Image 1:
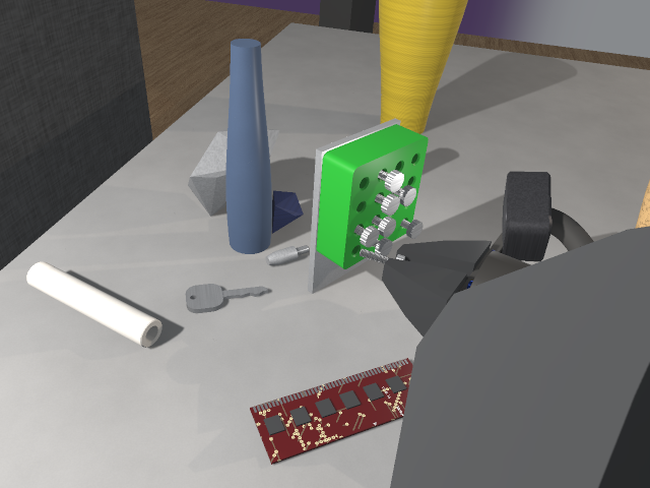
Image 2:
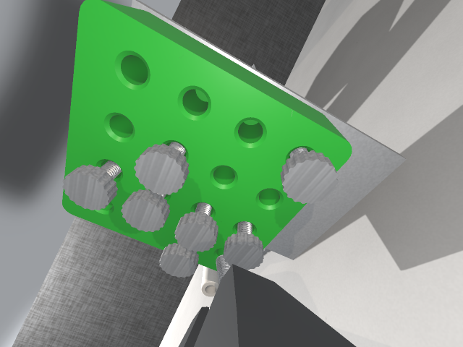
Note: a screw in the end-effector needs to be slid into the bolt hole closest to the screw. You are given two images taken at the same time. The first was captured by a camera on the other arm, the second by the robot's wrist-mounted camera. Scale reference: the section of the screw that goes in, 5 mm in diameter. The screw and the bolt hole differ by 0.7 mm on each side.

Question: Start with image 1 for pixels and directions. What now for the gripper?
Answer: Swing the screw's tail end 13 degrees down in the image and 20 degrees toward the camera, pivoting on its tip. Shift the screw 1.0 mm down in the image. Then push it straight in.
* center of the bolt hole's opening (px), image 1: [356, 251]
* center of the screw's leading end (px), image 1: [360, 252]
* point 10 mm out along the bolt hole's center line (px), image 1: [368, 259]
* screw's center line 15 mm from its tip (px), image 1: [384, 260]
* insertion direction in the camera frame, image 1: [-0.70, -0.46, 0.54]
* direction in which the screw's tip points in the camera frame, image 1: [-0.92, -0.32, 0.23]
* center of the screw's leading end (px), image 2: [222, 260]
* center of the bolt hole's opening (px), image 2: [224, 255]
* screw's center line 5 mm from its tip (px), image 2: [224, 269]
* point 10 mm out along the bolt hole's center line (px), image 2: [221, 280]
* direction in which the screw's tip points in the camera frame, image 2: [-0.15, -0.22, 0.96]
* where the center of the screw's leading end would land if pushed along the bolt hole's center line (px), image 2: [223, 253]
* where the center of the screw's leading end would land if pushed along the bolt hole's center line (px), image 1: [356, 249]
